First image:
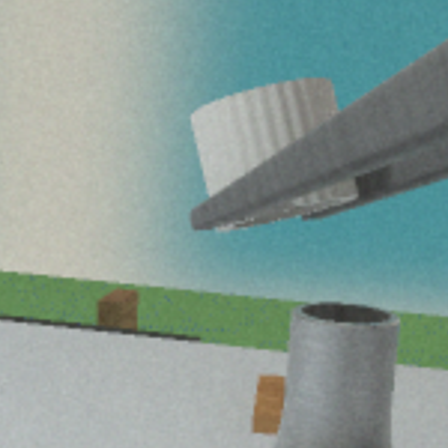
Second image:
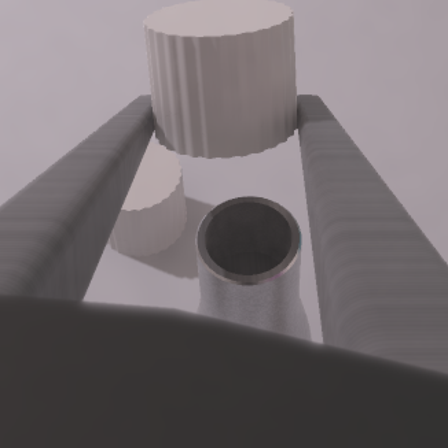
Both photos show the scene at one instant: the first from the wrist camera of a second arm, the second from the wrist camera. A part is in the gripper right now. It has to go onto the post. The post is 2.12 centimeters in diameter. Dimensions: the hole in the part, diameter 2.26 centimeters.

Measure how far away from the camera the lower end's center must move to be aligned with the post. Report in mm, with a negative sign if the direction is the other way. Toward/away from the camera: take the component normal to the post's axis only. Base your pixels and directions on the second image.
-13.4
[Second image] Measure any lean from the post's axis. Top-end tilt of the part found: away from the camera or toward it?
The top end is tilted 21° away from the camera.
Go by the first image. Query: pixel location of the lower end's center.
[287, 214]
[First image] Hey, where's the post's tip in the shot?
[345, 313]
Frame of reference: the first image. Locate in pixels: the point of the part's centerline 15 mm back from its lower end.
[269, 138]
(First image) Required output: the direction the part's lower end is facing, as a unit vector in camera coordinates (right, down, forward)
[0.23, 0.97, 0.04]
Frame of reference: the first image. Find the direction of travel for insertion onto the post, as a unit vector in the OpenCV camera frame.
[-0.06, 0.96, 0.27]
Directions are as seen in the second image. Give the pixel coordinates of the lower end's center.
[226, 126]
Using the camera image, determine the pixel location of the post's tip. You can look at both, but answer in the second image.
[248, 236]
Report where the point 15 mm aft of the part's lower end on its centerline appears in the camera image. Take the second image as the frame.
[221, 54]
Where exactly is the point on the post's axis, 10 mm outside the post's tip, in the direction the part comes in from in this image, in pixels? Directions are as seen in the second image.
[247, 204]
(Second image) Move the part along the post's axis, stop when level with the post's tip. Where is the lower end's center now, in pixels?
[229, 185]
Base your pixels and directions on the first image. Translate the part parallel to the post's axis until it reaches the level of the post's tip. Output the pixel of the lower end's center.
[280, 302]
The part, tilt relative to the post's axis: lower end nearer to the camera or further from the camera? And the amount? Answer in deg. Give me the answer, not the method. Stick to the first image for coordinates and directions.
12° nearer
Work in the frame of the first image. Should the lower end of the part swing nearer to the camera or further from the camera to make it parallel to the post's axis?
Further
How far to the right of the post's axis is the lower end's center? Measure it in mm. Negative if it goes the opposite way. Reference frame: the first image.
-12.9
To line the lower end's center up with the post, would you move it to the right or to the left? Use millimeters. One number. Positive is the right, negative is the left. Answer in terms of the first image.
12.9
